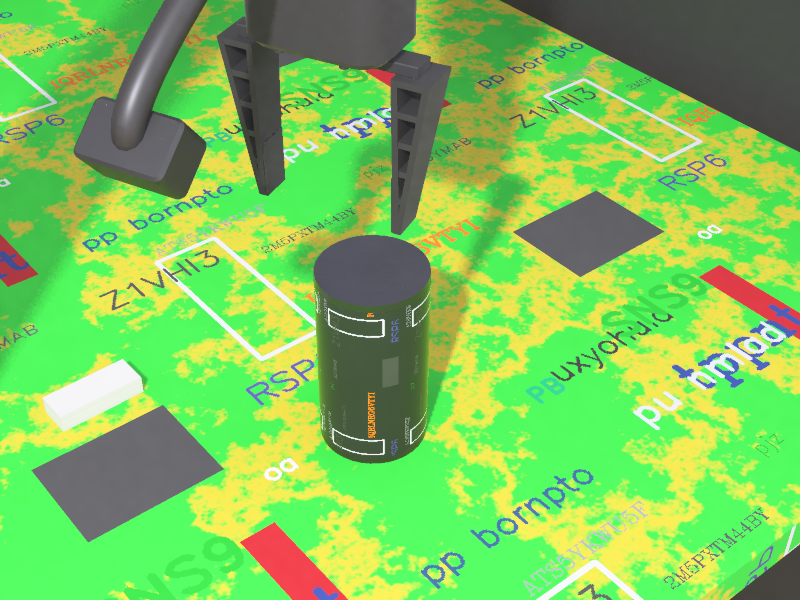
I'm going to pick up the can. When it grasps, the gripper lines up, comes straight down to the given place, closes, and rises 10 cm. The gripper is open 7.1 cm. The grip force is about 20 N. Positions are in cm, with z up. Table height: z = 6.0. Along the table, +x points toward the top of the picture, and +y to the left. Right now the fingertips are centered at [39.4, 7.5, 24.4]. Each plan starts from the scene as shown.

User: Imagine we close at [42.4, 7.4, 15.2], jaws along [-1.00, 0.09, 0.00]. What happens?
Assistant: It's held firmly, and lifts cleanly.

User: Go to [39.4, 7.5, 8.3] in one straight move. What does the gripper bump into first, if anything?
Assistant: The can
